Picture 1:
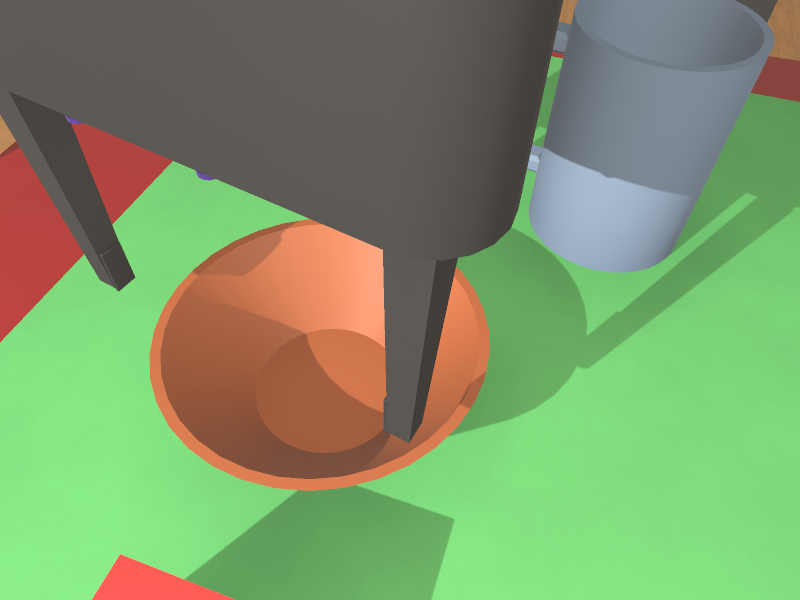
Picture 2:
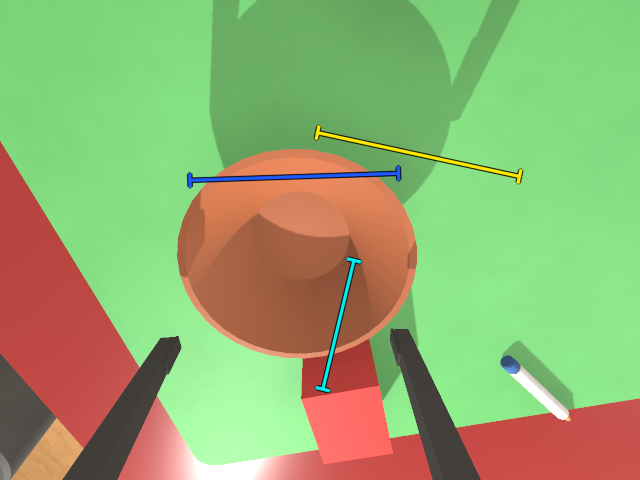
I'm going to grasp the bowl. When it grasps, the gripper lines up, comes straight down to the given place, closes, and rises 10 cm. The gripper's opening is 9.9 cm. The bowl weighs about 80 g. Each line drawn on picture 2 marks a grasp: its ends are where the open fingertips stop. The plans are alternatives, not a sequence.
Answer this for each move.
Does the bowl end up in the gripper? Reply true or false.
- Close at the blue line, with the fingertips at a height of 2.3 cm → false
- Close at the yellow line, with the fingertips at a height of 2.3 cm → false
